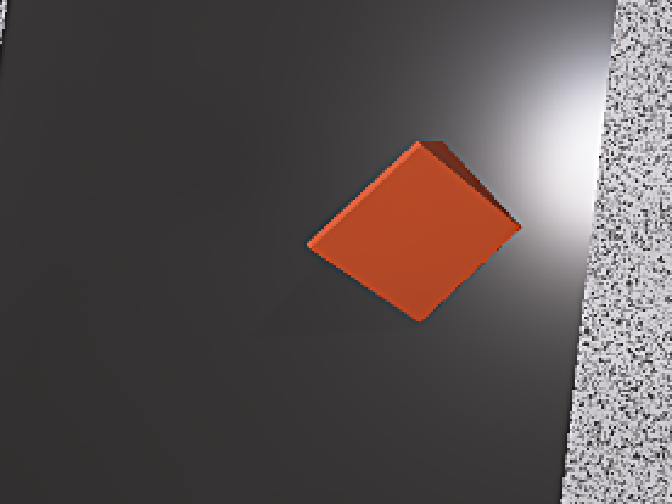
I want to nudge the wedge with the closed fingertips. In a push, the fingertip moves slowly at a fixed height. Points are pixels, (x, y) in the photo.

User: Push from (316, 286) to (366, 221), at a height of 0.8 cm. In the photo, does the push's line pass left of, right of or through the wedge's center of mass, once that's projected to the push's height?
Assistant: Left of it

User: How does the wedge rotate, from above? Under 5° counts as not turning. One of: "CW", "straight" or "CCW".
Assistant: CW
